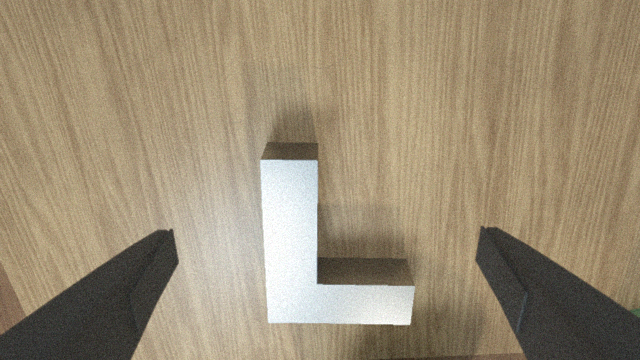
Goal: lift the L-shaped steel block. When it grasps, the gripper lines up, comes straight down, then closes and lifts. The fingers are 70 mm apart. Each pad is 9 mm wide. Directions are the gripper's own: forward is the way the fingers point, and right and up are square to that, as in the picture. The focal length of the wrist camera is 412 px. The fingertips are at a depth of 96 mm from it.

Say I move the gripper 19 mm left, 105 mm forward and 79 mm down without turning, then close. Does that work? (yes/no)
yes

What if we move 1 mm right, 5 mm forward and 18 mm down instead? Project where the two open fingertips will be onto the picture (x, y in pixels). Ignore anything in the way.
(197, 291) and (465, 290)

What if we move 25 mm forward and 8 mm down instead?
(207, 223) and (445, 221)
